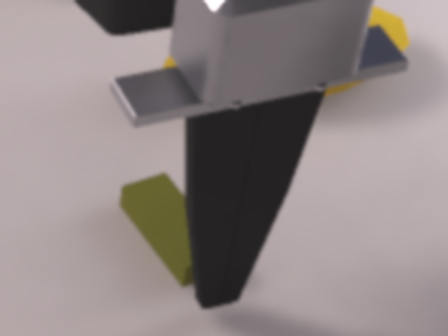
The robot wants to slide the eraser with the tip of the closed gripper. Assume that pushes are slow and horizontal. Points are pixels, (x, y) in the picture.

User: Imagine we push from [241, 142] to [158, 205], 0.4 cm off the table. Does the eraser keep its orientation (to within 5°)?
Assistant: No.
